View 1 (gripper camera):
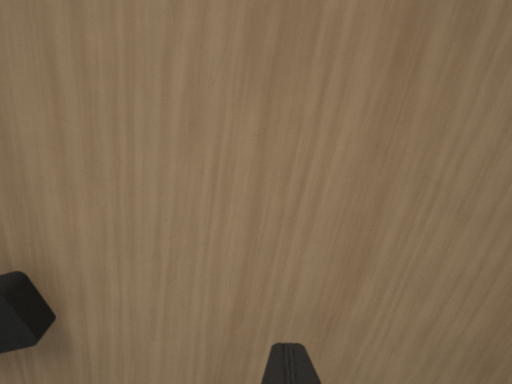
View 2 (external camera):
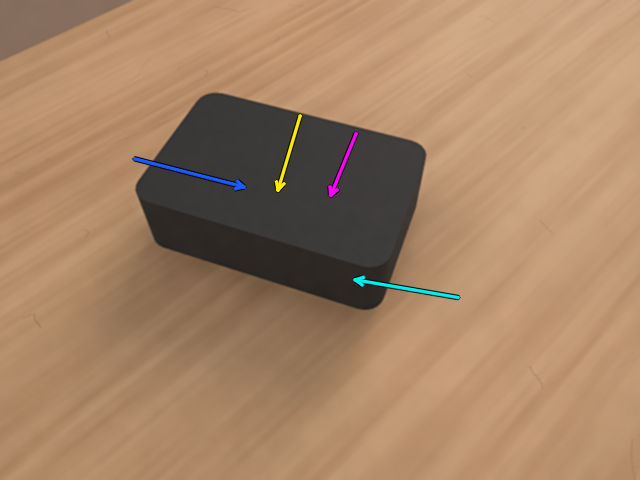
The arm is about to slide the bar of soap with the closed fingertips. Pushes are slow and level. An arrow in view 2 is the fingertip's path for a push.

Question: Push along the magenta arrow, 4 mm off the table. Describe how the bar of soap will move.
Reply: It slides, and turns clockwise by about 20° (seen from above).
